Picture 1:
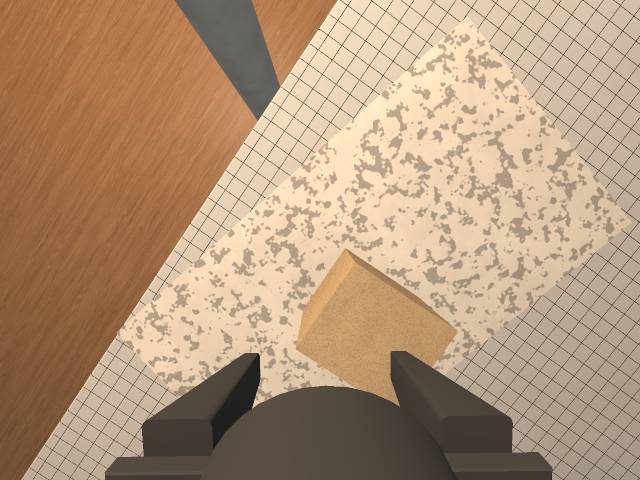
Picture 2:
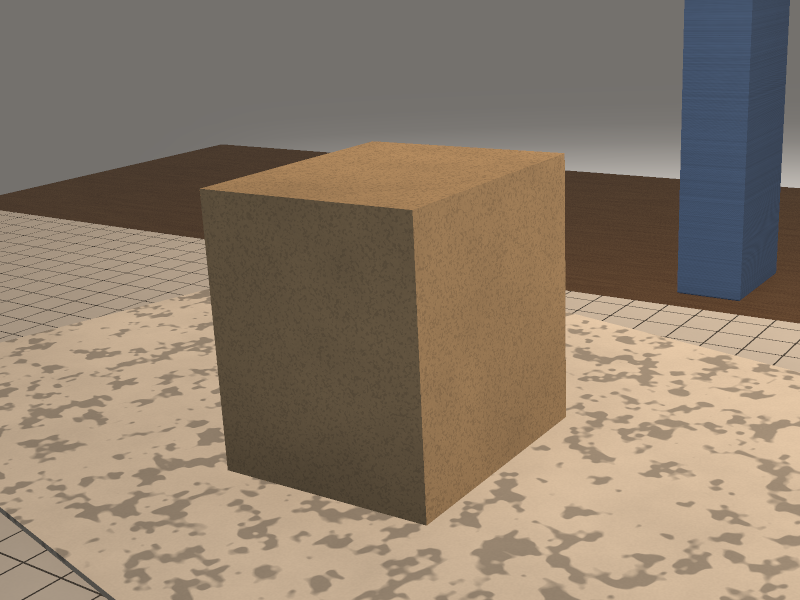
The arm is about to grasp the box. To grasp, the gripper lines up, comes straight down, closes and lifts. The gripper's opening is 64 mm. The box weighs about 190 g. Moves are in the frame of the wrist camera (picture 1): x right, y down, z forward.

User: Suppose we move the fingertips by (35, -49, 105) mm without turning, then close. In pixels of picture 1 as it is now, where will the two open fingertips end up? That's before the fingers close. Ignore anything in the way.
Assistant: (326, 256) and (402, 254)

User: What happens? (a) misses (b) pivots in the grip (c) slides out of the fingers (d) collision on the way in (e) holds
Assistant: c
